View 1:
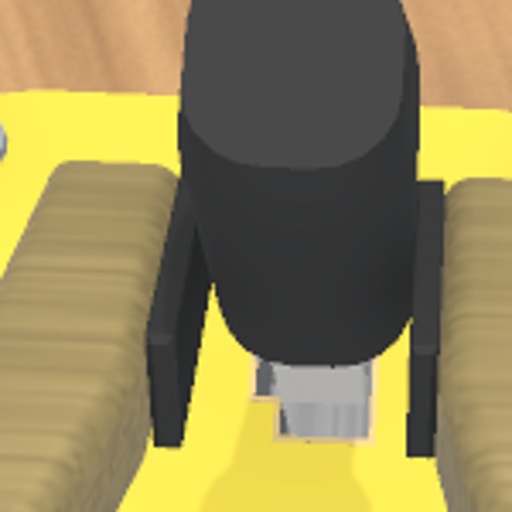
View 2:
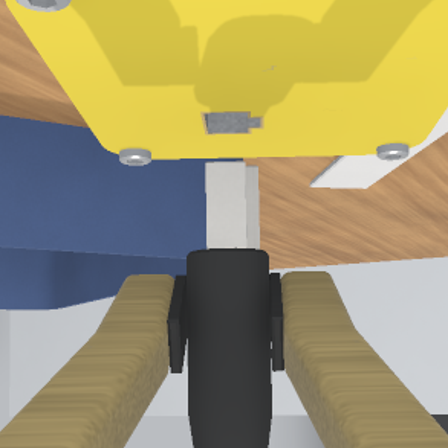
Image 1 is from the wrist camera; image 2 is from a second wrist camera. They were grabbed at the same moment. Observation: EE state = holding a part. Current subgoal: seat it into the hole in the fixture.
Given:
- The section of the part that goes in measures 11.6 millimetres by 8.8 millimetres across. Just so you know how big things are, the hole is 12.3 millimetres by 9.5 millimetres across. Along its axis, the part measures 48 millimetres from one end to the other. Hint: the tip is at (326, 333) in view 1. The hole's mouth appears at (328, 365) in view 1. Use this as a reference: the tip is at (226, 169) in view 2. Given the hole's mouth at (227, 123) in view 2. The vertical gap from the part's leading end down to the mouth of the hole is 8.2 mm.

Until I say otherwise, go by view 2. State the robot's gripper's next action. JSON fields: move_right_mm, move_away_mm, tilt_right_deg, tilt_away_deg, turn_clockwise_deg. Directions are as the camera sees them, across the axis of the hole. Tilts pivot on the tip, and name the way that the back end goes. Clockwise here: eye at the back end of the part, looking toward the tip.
{"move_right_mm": 0.2, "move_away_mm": 0.0, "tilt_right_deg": 0, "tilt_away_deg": 0, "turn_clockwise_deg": 0}
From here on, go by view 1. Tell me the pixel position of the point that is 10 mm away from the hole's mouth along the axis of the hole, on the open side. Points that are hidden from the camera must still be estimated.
(323, 326)
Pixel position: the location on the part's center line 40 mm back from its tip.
(301, 118)
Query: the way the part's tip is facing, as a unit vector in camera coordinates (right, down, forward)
[-0.03, 0.35, 0.94]
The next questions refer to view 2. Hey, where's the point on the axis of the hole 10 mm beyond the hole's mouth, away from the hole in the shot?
(228, 179)
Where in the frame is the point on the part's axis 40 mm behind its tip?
(230, 400)
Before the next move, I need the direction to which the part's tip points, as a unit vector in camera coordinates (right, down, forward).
[-0.02, -0.99, 0.11]
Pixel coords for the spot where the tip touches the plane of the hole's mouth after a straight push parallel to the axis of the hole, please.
(225, 123)
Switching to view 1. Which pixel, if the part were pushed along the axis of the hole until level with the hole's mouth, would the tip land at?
(330, 365)
